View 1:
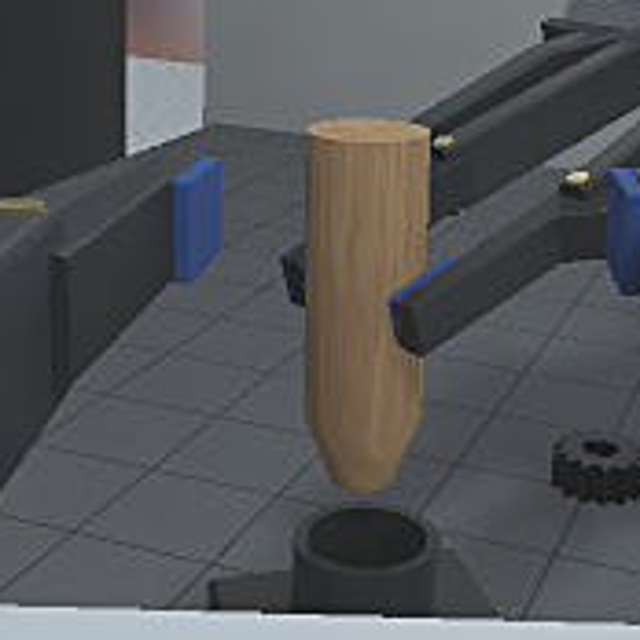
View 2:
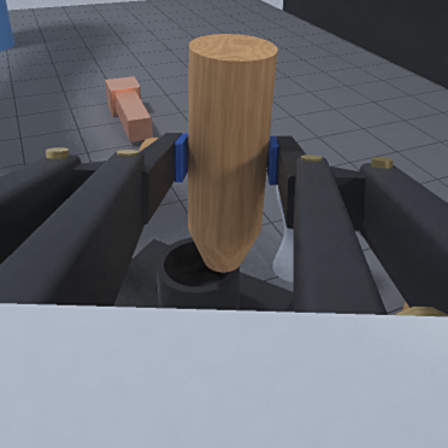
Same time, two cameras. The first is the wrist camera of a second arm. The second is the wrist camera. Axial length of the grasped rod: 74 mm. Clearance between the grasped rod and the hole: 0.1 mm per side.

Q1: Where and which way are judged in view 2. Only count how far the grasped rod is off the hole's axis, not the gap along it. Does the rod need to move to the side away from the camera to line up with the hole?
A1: Yes
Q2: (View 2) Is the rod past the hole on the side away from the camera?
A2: No
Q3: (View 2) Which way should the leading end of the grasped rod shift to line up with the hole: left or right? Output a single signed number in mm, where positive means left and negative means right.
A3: 9
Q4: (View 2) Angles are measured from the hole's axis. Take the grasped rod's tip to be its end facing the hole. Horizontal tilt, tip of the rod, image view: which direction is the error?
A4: Left
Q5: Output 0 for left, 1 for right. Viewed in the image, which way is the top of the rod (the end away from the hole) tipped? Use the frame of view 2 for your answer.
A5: 1
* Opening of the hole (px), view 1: (367,537)
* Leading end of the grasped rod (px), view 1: (361,477)
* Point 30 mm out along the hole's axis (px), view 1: (373,400)
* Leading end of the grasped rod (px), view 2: (223,259)
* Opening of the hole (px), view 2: (198,262)
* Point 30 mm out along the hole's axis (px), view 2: (196,191)
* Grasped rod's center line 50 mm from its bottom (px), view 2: (229,126)
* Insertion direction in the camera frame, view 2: [-0.02, 0.88, 0.47]
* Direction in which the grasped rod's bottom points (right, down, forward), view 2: [-0.06, 0.88, 0.47]
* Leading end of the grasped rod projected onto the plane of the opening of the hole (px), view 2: (223,276)
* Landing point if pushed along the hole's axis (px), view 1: (359,510)
